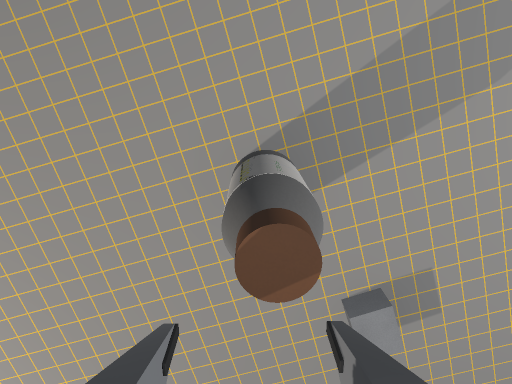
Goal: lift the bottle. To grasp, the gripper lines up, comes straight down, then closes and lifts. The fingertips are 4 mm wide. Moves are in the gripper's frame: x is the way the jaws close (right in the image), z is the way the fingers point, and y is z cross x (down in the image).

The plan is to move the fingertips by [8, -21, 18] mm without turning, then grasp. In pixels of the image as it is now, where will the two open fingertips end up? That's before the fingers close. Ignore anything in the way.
[206, 247] and [340, 245]

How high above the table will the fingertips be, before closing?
81 mm

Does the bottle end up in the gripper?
Yes

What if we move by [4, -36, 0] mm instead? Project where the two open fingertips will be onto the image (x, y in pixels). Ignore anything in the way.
[184, 230] and [345, 228]

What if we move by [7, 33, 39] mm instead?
[213, 332] and [319, 331]

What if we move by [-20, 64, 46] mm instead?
[166, 375] and [262, 373]

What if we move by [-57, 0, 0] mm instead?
[10, 331] and [159, 328]

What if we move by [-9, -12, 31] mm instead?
[169, 254] and [289, 252]

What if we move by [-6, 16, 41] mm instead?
[185, 299] and [292, 297]

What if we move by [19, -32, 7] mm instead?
[234, 231] and [384, 229]

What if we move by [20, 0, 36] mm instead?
[240, 273] and [353, 271]
